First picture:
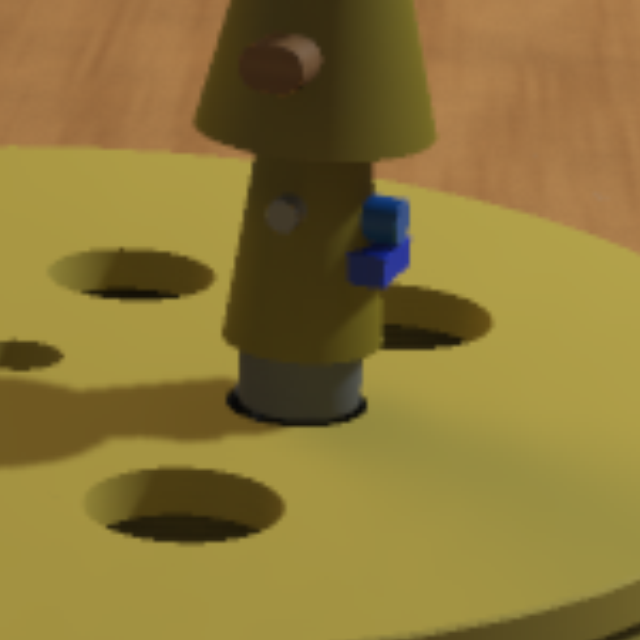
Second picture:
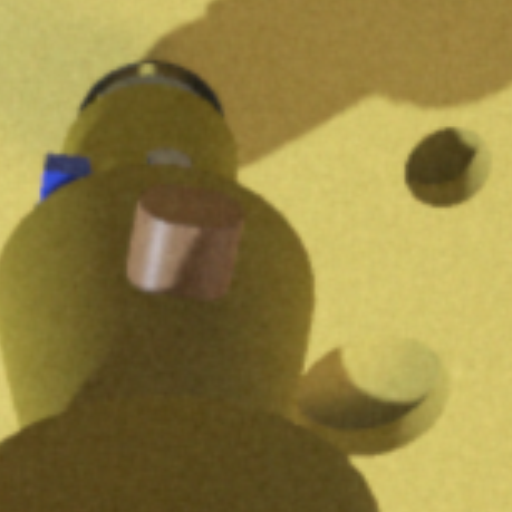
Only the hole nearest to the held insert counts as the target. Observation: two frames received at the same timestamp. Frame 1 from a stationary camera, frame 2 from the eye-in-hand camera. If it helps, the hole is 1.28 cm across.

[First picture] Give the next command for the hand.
It's lined up and straight, so guide it straight in.
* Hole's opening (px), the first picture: [296, 402]
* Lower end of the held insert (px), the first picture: [298, 400]
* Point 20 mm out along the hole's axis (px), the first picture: [307, 206]
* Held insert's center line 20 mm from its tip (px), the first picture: [310, 204]
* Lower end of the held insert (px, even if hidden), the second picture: [148, 130]
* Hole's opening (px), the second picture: [150, 129]
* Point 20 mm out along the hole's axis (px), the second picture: [156, 246]
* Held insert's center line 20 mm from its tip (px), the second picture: [151, 248]
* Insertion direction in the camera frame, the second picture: [-0.02, -0.47, 0.88]
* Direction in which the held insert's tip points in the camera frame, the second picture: [-0.01, -0.47, 0.88]
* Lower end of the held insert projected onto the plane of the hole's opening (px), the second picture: [148, 130]
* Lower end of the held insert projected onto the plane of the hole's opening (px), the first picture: [298, 402]
